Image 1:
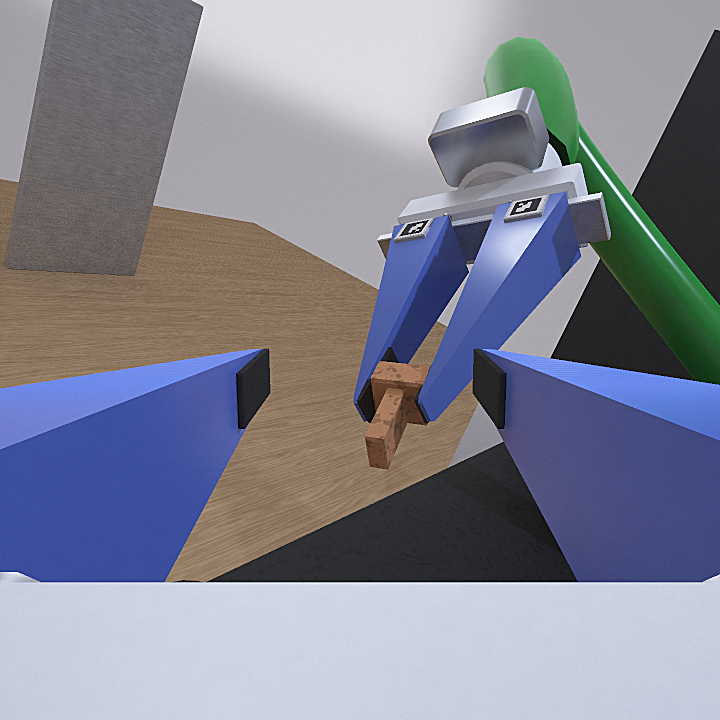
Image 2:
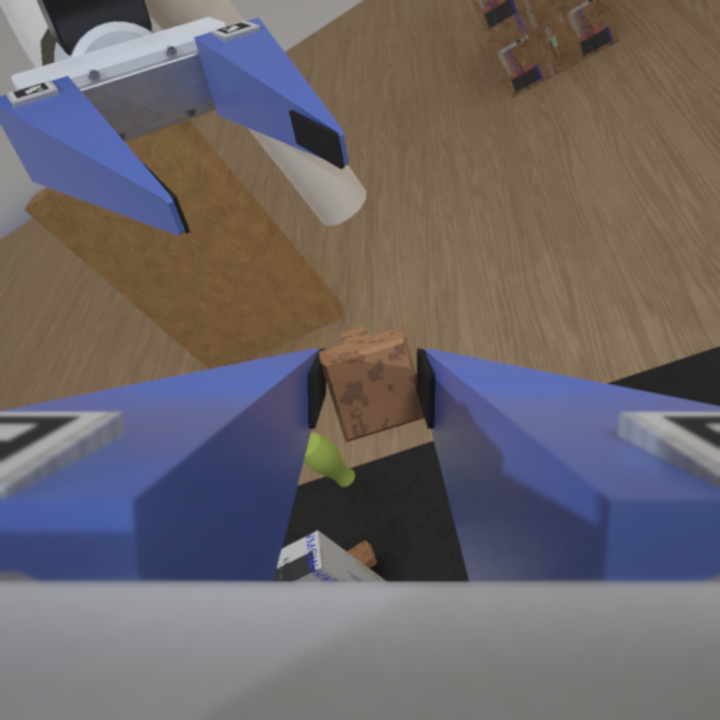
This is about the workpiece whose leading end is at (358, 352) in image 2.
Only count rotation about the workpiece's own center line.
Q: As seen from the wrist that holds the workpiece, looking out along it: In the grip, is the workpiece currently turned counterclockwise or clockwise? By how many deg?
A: counterclockwise, 15°
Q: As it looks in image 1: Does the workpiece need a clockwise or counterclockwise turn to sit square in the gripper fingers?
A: counterclockwise
